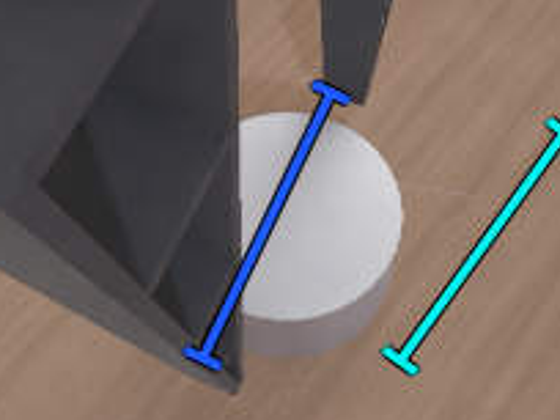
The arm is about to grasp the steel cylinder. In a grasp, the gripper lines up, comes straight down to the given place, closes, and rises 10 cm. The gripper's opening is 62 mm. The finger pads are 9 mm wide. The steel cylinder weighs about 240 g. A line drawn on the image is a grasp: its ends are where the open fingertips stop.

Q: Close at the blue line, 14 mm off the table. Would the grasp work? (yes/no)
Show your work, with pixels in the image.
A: Open fingertips: (202, 358) and (331, 92)
Way in: clear.
The fingers overlap it by 8 mm from their tips.
Width at the pads: 42 mm
Once gripped, the pads press on it head-on.
Weight: about 240 g
Center of mass: (287, 234), 4 mm horizontally from the middle of where it's gripped
The pads can hold that.
Answer: yes
